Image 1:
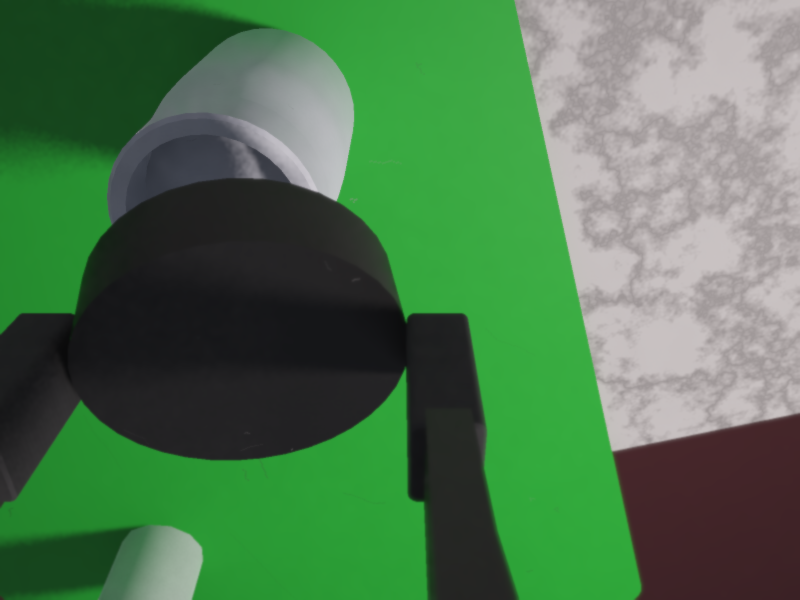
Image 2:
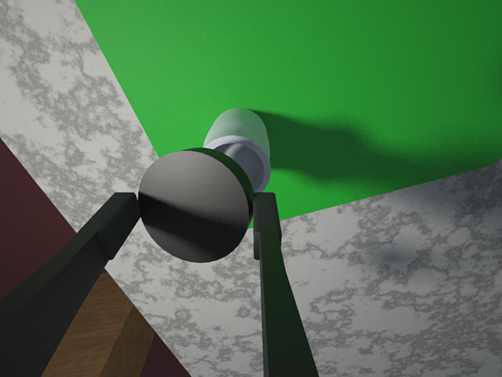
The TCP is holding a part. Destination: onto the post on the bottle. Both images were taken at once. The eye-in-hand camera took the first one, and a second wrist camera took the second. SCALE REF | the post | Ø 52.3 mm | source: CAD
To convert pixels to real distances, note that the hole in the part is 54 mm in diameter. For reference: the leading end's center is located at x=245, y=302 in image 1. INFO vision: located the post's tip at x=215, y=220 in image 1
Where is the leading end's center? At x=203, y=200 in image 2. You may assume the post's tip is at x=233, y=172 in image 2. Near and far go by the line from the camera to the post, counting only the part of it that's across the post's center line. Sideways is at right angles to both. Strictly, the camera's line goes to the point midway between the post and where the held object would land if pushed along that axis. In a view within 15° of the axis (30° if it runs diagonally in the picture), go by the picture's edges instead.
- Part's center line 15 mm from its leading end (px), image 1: x=248, y=360
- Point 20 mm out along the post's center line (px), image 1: x=194, y=260
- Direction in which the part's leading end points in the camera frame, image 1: [-0.19, -0.70, 0.69]
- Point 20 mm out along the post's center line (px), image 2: x=231, y=186
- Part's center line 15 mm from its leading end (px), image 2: x=192, y=209
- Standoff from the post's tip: 37 mm
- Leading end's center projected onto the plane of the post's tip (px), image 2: x=212, y=172
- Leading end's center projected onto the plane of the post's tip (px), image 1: x=275, y=221
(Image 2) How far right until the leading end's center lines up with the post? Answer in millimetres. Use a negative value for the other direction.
+14
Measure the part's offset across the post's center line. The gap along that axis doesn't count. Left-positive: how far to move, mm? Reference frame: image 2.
-14 mm
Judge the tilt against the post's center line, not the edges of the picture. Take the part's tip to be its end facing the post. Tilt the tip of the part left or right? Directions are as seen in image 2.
Left
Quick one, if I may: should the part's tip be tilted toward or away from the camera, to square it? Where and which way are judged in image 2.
Toward
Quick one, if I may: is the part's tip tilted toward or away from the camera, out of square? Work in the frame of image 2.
Away
